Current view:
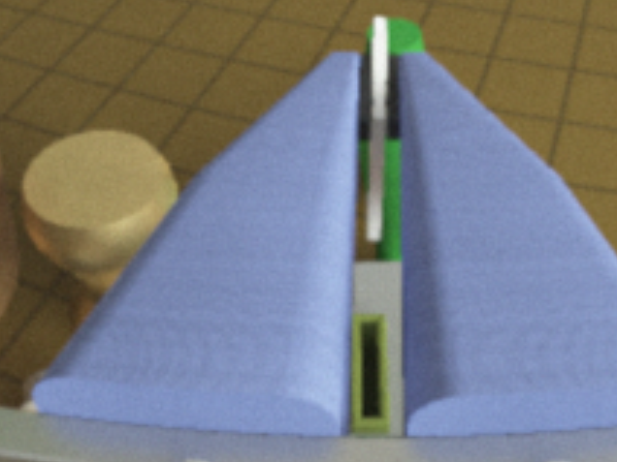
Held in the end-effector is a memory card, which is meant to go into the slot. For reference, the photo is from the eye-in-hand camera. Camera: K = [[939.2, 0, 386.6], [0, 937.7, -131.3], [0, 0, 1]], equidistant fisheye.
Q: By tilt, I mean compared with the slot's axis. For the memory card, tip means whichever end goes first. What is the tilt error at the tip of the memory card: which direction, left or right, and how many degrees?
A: Left, 2°
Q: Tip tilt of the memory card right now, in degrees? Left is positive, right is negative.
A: +2°
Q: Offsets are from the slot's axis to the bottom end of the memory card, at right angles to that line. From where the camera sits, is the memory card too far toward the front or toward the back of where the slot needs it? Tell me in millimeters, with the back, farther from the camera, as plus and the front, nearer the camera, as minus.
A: +9.4 mm
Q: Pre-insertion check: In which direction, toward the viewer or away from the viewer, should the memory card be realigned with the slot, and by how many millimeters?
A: Toward the viewer, 9.4 mm
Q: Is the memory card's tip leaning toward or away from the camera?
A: It's leaning away from the camera.
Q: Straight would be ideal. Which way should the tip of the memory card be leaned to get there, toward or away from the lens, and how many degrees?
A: Toward the lens, 7°
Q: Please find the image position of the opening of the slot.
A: (369, 366)
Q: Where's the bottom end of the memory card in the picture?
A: (374, 189)
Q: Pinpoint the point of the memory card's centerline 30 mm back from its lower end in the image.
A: (379, 73)
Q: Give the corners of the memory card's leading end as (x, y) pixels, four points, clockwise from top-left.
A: (369, 142), (380, 142), (379, 241), (367, 240)
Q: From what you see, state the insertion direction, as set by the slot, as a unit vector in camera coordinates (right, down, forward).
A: [0.00, 0.91, 0.41]
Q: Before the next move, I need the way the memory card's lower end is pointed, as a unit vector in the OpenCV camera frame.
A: [-0.03, 0.86, 0.52]
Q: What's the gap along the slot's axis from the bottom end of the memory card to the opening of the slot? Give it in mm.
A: 44.1 mm
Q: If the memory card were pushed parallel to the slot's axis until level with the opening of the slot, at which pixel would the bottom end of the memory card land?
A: (376, 331)
